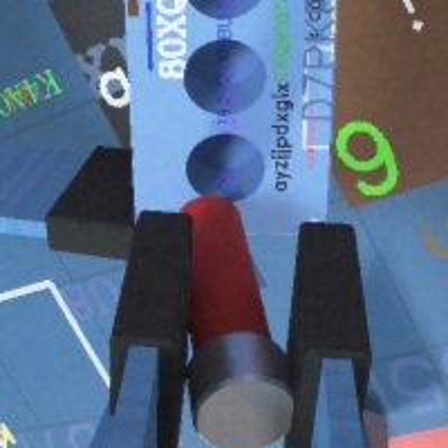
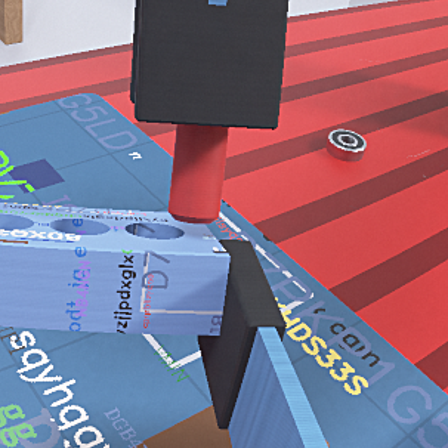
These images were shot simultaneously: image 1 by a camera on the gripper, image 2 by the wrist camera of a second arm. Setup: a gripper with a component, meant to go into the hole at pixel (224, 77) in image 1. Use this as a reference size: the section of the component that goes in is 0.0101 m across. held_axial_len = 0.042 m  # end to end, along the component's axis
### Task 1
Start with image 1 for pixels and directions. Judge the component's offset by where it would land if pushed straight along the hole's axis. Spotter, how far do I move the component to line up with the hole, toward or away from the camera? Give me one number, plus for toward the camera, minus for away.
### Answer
+21.5 mm
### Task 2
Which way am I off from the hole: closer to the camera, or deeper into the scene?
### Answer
Deeper into the scene.
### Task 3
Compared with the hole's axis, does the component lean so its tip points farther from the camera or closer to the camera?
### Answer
closer
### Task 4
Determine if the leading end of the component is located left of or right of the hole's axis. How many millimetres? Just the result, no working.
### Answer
3.3 mm left
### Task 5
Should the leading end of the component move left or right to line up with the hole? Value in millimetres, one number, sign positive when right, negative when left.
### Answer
3.3
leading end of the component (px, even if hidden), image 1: (207, 219)
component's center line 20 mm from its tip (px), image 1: (223, 301)
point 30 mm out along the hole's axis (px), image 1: (231, 183)
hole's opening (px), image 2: (79, 226)
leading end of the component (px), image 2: (192, 220)
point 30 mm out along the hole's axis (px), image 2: (90, 71)
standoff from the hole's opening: 3.1 mm
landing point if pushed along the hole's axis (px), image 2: (191, 236)
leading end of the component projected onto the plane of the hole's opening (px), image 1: (206, 208)
